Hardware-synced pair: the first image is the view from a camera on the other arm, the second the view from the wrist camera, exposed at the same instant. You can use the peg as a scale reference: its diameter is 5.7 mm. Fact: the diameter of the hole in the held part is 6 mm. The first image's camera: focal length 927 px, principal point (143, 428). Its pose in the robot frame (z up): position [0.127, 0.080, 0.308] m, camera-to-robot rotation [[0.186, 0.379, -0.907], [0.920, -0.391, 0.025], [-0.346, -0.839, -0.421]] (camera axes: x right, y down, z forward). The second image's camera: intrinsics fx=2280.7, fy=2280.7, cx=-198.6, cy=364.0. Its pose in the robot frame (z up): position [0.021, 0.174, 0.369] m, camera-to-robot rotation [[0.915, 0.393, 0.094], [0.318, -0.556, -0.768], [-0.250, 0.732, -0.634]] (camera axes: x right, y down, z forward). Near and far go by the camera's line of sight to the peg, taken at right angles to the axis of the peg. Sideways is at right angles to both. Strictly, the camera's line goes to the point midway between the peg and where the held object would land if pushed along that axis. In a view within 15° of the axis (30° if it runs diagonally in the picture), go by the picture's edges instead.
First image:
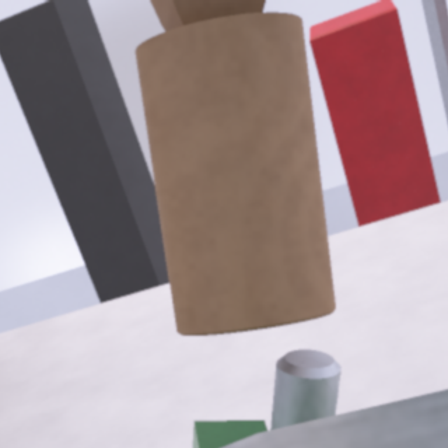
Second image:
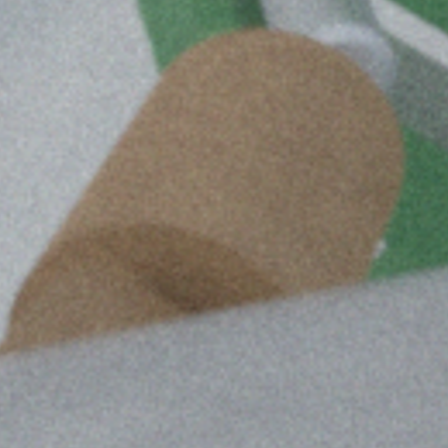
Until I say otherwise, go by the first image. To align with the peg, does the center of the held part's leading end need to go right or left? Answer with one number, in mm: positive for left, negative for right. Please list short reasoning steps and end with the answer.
Leading end at (255, 322), peg at (309, 358)
Gap along the axis ≈ 2.7 mm
Pushed straight on, it lands at (253, 351)
Its miss has a component of 55.9 px left
Scale that way ≈ 11.34 px/mm
Offset = 55.9 / 11.34 = 4.9 mm
Answer: -4.9
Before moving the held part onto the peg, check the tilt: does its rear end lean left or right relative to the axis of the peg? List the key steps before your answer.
Leading end at (255, 322)
20 mm back along its center line: (224, 88)
If it were straight, that would be at (273, 83)
The difference has a component of 51.9 px left
At about 12.28 px/mm, that's 51.9 / 12.28 = 4.2 mm
Its rear end leans asin(4.2 / 20) = 12° that way, so its leading end points right
Answer: left
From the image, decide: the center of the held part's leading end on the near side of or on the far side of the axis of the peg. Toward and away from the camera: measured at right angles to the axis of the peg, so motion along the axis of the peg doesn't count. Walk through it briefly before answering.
The first image: leading end at (255, 322), peg at (309, 358)
The second image: leading end at (269, 152), peg at (343, 78)
Let g be the gap along the axis, d the offset away from the first image's camera, and s the offset to the right in the first image
s ≈ -4.9 mm
In the first image it looks 2.7 mm out along the axis: 0.93 g + 0.37 d + 0.01 s = 2.7
In the second image it looks 2.3 mm out along the axis: 0.44 g - 0.83 d - 0.35 s = 2.3
Solving: g = 2.7 mm, d = 0.7 mm
Answer: far side
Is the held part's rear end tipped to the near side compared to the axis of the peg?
no
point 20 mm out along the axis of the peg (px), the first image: (333, 122)
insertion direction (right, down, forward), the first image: [-0.01, 0.89, 0.45]
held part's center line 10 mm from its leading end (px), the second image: (227, 232)
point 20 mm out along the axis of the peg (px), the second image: (408, 258)
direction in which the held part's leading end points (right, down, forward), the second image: [0.37, -0.47, 0.80]
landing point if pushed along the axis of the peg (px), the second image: (263, 130)
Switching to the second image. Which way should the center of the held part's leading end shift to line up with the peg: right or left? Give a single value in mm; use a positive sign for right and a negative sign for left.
4.8
